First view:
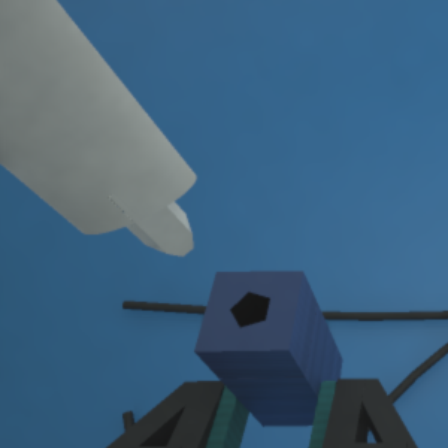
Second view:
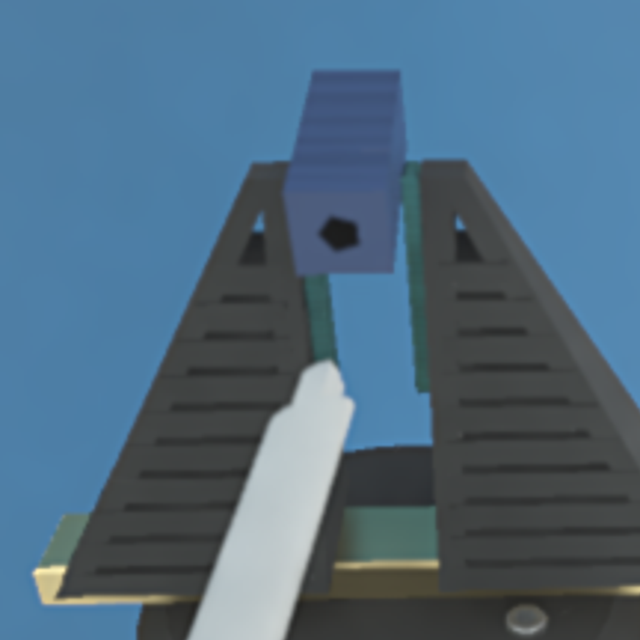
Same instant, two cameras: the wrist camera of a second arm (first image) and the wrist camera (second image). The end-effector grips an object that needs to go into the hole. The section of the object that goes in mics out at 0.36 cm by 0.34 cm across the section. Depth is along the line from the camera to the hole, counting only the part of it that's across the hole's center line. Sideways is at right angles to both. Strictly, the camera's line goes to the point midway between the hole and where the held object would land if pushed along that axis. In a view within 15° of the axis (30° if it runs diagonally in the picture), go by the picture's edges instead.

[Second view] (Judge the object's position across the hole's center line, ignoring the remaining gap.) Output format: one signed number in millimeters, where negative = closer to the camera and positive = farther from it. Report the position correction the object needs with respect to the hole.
-2.8

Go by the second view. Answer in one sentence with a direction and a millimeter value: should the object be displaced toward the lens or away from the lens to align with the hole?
It should be displaced 2.8 mm toward the lens.

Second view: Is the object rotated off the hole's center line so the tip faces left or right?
right

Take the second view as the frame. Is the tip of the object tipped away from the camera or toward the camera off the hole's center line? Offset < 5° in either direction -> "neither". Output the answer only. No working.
neither

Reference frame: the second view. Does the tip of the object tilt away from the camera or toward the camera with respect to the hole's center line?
toward

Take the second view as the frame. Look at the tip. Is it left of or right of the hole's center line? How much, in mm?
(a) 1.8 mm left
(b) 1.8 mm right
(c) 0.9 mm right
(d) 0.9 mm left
c

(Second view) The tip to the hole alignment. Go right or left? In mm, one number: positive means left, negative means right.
+0.9

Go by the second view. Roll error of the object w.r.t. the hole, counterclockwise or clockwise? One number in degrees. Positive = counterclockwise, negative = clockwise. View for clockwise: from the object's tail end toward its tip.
+29
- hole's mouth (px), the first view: [251, 309]
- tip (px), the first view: [183, 247]
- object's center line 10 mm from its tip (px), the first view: [104, 166]
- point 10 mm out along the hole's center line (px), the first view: [217, 257]
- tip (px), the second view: [327, 368]
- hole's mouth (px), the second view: [339, 234]
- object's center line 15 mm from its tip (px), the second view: [284, 495]
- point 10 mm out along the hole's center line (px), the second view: [329, 298]
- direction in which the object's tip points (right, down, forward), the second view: [0.09, -0.70, 0.71]
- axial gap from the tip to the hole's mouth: 16.0 mm
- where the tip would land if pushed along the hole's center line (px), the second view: [345, 260]
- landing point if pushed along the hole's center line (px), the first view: [246, 335]

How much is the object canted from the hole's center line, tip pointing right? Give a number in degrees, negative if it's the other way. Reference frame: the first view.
+6

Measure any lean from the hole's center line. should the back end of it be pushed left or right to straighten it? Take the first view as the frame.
right
